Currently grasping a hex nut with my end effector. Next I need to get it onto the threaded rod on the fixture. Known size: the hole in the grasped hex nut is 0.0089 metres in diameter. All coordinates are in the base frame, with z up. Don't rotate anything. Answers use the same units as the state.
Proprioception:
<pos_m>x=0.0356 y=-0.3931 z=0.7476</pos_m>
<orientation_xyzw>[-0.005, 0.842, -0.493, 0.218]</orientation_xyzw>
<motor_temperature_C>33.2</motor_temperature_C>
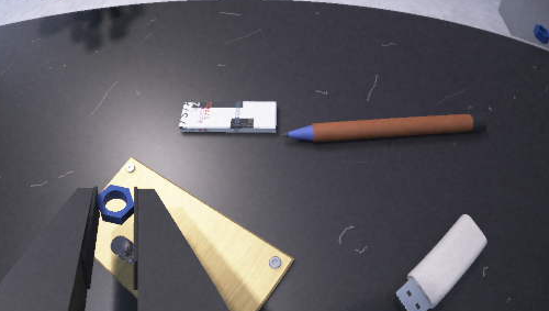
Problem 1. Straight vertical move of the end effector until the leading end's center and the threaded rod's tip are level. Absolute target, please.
x=0.0356 y=-0.3931 z=0.7437
